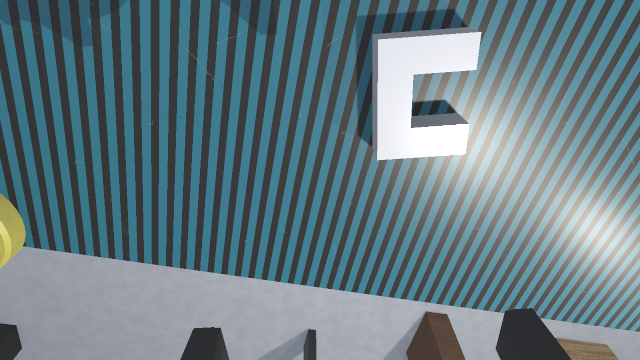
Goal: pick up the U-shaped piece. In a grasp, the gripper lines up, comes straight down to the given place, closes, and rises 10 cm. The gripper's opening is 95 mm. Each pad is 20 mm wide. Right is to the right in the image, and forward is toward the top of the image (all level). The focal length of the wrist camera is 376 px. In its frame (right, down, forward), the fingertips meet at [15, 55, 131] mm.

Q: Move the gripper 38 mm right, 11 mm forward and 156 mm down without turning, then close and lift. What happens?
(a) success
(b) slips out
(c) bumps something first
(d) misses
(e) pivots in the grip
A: c

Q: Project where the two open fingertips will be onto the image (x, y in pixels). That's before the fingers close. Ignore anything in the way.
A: [323, 141] and [459, 132]

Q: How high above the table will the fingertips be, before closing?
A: 18 mm
